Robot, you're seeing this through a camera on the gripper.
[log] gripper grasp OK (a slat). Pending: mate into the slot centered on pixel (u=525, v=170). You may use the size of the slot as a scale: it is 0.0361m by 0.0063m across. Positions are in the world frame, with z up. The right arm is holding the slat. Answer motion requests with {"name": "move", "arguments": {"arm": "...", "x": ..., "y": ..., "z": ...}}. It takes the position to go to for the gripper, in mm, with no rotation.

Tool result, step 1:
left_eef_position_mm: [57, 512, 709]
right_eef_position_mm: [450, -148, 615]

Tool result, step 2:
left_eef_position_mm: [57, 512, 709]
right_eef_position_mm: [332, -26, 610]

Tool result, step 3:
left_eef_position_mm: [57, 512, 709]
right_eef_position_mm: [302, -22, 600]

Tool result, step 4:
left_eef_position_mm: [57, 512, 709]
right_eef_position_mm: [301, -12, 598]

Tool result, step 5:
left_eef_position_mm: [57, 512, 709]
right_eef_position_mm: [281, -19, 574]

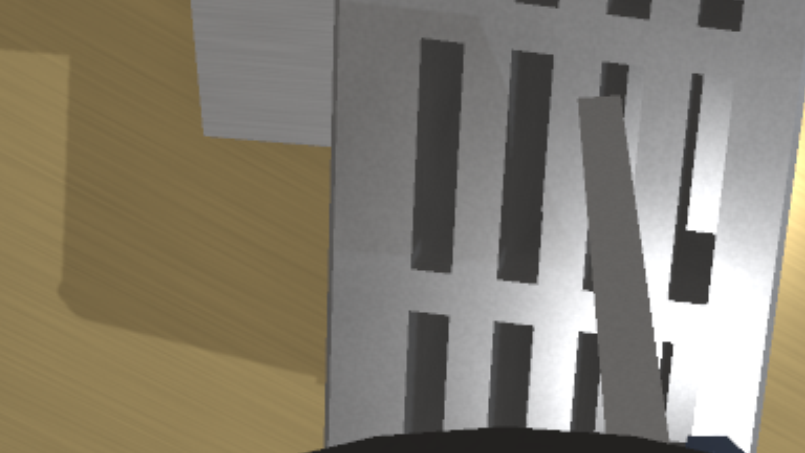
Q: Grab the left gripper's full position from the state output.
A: [57, 512, 709]

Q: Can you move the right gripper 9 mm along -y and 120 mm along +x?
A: {"name": "move", "arguments": {"arm": "right", "x": 401, "y": -28, "z": 574}}
